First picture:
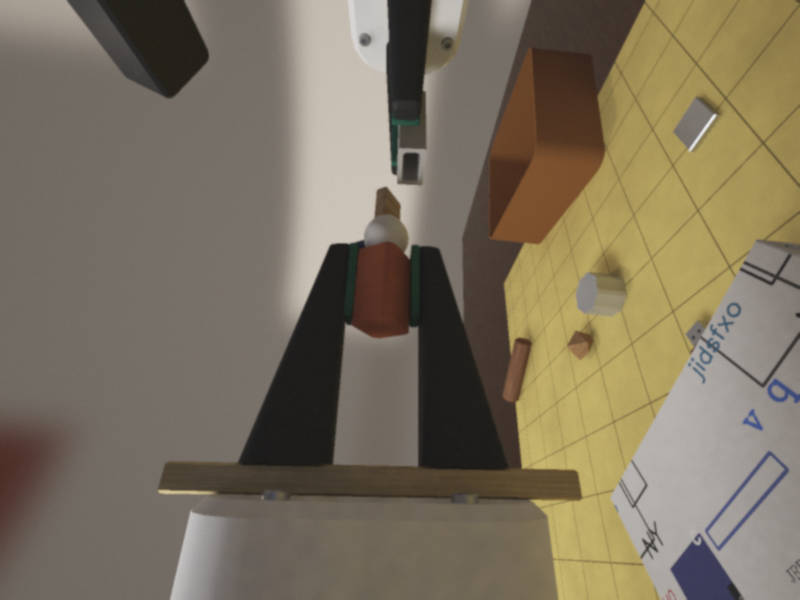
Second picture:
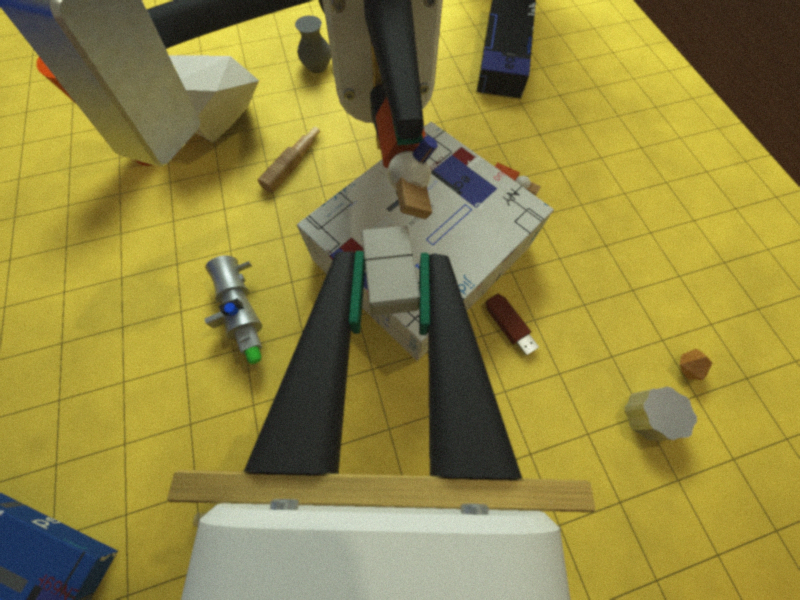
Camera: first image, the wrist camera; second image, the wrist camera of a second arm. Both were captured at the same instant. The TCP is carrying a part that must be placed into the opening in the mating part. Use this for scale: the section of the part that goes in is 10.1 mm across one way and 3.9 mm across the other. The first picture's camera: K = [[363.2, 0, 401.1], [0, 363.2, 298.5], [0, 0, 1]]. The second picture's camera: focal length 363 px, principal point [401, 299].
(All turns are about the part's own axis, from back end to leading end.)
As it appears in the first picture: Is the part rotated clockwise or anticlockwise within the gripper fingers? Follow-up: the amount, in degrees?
anticlockwise, 29.9°

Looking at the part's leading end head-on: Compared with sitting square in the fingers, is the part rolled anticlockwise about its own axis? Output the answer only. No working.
no
